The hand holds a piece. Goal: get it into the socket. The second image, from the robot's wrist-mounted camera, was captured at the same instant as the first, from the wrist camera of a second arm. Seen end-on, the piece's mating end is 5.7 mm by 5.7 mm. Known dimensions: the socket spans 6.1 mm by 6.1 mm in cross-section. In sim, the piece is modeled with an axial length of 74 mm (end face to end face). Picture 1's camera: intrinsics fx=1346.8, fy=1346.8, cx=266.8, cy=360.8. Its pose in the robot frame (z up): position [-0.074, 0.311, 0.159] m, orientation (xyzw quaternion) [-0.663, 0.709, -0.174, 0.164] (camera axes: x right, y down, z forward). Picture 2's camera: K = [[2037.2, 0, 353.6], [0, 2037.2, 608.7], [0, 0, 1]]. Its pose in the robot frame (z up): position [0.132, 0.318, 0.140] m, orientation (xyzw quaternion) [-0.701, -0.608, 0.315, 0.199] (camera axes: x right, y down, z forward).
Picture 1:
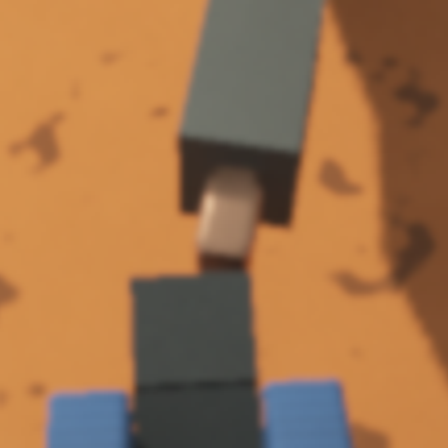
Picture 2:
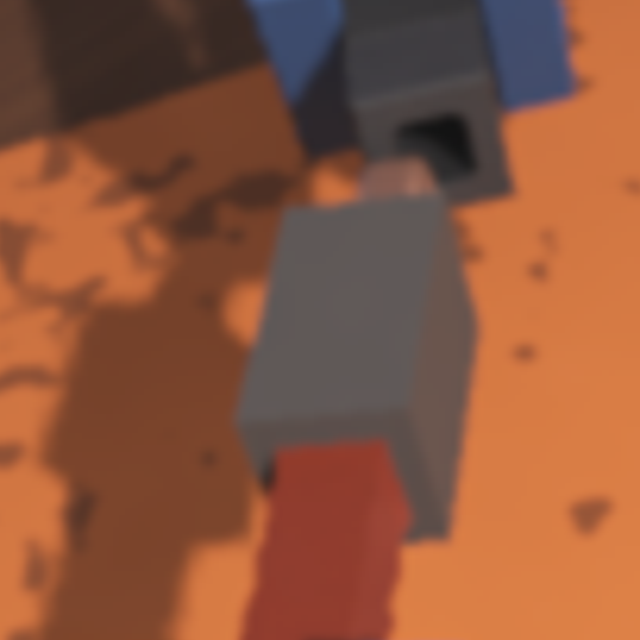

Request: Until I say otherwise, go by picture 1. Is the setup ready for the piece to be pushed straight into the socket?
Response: No. Tilt the piece's tail end 12 degrees left and 8 degrees towards the camera, pivoting on its tip. Move the piece 3 mm left. Then guide it straight in.
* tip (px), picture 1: [221, 266]
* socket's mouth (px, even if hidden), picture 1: [191, 296]
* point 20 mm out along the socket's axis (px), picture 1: [182, 119]
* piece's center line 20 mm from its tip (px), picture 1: [250, 110]
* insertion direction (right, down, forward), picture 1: [0.07, 0.93, -0.36]
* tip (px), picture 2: [400, 183]
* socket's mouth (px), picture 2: [435, 153]
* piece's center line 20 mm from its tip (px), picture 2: [368, 357]
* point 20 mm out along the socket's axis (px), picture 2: [454, 284]
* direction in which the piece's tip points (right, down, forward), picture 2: [0.13, -0.77, 0.63]
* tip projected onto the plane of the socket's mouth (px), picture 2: [398, 164]
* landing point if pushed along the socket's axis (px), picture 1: [222, 295]

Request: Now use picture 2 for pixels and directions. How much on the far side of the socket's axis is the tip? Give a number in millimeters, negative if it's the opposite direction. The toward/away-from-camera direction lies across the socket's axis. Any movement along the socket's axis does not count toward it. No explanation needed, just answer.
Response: 1

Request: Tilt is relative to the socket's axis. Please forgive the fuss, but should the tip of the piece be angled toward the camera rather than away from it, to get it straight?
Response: No

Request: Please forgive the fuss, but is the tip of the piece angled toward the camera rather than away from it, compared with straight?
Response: Yes
